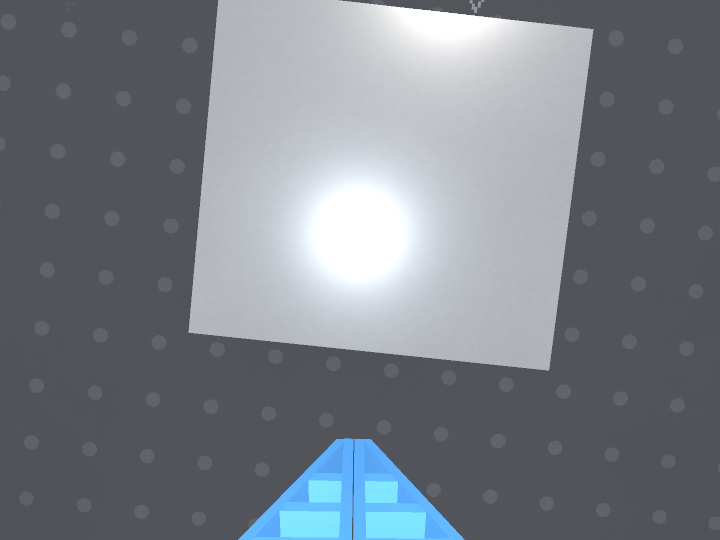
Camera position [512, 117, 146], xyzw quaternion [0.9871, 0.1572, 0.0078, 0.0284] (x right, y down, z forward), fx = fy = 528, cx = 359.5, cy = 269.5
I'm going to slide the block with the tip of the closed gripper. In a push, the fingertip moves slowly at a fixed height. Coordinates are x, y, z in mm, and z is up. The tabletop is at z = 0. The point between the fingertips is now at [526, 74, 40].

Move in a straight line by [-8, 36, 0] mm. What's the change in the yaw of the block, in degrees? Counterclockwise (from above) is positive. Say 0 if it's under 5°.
0

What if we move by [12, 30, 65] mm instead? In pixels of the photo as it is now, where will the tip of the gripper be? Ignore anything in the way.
[609, 482]

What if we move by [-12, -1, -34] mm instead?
[312, 392]

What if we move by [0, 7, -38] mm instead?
[362, 374]

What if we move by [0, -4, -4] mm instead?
[348, 464]
